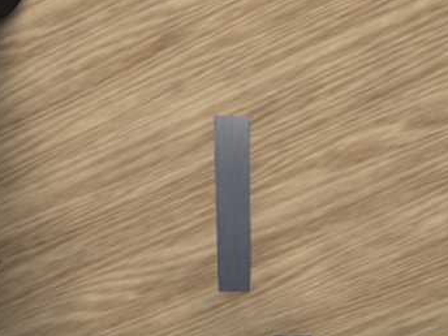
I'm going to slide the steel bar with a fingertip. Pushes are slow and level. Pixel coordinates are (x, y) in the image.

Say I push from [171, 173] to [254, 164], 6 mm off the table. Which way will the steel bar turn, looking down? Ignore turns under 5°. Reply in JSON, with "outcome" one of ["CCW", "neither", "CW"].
{"outcome": "CW"}
